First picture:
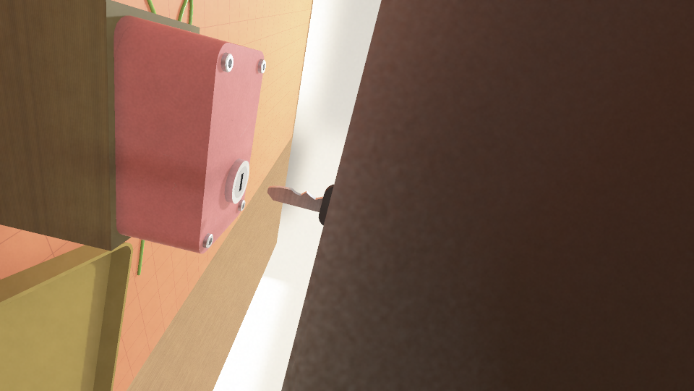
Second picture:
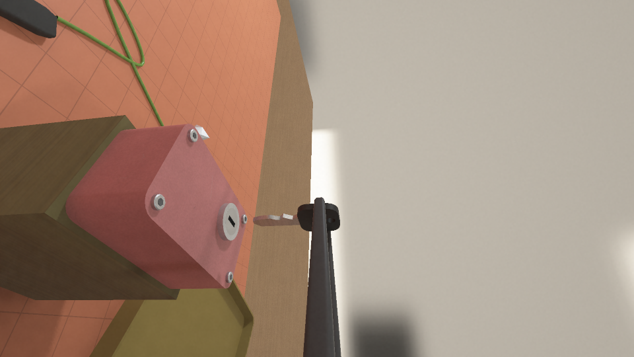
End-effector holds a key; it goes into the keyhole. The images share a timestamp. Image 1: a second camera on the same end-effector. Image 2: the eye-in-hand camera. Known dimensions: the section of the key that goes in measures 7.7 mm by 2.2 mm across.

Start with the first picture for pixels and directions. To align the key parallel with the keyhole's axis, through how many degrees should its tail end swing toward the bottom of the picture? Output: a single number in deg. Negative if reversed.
0
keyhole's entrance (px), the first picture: (241, 182)
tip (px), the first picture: (268, 189)
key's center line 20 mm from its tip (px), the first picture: (314, 201)
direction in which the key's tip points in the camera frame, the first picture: [-0.97, -0.26, -0.05]
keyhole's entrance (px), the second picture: (231, 221)
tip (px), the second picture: (253, 220)
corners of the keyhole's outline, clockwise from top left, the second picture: (229, 215), (235, 223), (233, 227), (228, 219)
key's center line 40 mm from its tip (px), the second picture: (334, 217)
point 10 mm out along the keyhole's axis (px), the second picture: (250, 220)
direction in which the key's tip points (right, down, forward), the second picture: [-0.99, 0.06, 0.13]
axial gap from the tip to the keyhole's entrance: 11.6 mm
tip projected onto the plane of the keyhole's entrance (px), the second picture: (231, 221)
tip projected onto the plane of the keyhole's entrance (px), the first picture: (241, 182)
